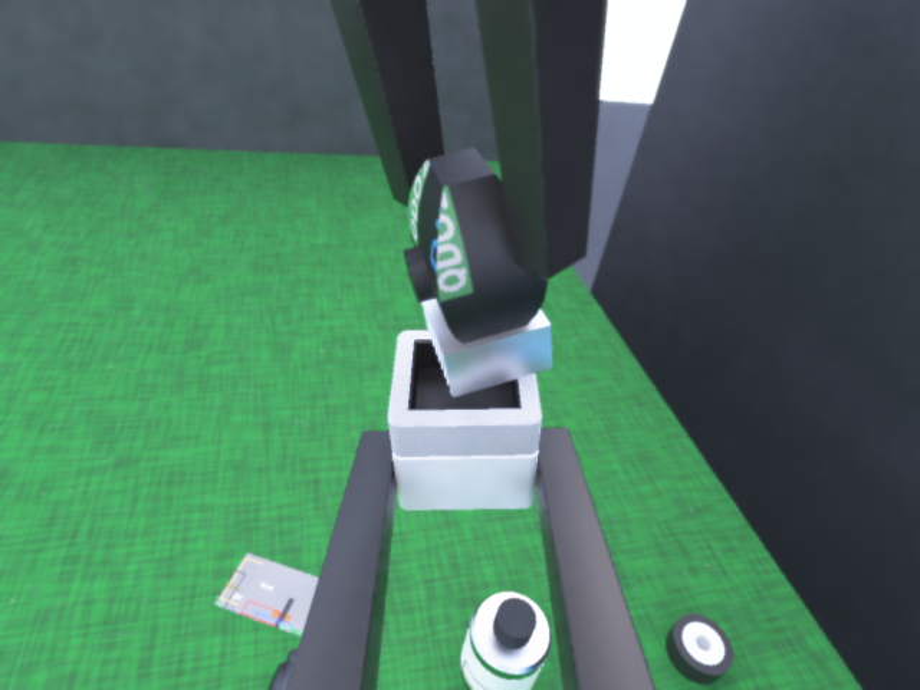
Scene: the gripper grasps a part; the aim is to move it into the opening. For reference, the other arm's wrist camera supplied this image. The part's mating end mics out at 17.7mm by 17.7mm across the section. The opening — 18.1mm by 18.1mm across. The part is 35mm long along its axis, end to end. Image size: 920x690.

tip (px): (487, 352)
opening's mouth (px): (463, 371)
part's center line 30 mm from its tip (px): (465, 200)
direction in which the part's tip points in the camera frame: [0.14, 0.75, 0.65]
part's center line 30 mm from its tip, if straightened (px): (490, 195)
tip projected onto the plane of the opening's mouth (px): (487, 363)
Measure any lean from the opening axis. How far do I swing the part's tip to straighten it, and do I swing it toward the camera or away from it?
2°, toward the camera
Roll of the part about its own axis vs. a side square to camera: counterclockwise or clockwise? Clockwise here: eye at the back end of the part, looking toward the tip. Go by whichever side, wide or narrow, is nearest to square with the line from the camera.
counterclockwise
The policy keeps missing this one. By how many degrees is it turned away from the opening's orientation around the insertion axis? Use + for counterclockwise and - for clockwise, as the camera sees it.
15°
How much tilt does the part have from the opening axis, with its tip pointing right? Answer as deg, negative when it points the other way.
7
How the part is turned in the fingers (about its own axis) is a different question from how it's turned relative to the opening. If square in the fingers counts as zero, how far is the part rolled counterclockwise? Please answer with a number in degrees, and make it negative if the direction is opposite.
-23
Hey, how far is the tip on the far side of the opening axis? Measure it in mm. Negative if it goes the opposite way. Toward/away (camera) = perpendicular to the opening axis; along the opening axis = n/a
2
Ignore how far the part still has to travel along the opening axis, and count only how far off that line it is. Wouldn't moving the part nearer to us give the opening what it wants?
Yes
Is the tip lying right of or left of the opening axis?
right
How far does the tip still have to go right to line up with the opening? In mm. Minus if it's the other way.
-4
